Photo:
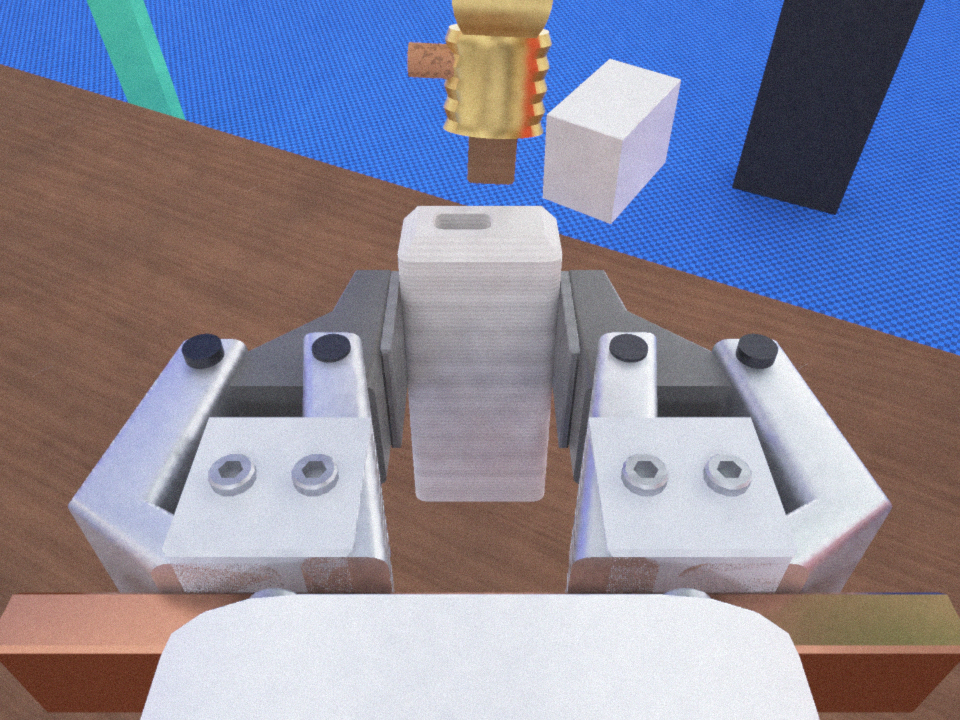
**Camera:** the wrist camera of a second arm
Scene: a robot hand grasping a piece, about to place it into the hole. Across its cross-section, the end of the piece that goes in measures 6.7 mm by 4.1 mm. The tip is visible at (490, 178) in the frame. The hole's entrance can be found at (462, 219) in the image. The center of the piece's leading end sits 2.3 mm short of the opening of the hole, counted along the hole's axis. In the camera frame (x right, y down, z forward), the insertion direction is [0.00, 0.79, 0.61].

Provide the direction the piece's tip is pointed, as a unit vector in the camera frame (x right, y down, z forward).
[-0.05, 0.81, 0.58]
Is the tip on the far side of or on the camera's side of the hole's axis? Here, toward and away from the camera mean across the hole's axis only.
far side
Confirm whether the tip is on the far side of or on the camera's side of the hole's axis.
far side
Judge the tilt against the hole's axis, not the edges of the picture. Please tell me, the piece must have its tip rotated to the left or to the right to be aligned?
To the right.
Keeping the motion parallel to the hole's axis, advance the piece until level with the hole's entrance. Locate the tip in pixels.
(490, 193)
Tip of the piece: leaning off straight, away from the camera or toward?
Toward
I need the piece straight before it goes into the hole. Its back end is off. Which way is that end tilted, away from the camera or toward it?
Away from the camera.
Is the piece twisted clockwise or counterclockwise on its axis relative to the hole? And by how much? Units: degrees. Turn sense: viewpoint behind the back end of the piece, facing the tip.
0 degrees
